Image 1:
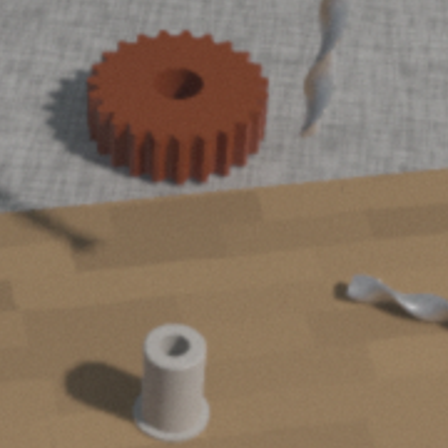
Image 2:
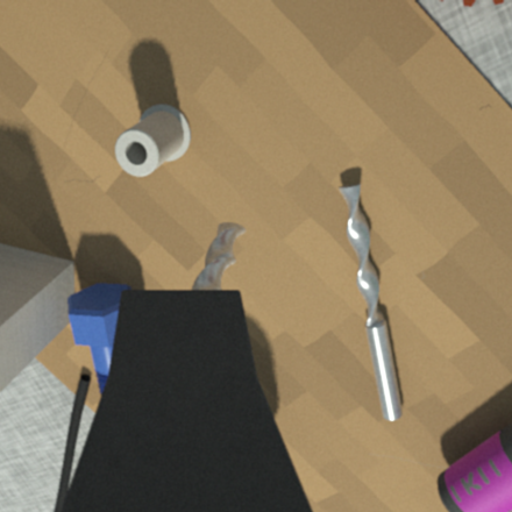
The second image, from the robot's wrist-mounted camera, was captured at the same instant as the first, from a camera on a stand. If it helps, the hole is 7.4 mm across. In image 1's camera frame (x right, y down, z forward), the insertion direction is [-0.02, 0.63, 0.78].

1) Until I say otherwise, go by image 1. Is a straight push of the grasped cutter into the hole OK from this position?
No. Tilt the grasped cutter's rear end 4 deg left and 8 deg toward the camera, pivoting on its leading end. Shift the grasped cutter 0.0260 m left and 0.0334 m toward the camera. Then guide it straight in.
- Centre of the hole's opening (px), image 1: (174, 345)
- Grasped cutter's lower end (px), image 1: (309, 131)
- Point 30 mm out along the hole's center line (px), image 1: (179, 249)
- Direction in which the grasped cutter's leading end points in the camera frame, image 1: [-0.11, 0.72, 0.69]
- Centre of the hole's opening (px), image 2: (136, 153)
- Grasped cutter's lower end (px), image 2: (232, 228)
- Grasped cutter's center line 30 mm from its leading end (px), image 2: (212, 282)
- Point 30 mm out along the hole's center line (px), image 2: (92, 185)
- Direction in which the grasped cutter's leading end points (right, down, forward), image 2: [0.21, -0.52, 0.83]
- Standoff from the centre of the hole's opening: 0.0383 m
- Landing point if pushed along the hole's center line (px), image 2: (269, 179)
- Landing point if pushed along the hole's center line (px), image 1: (292, 257)
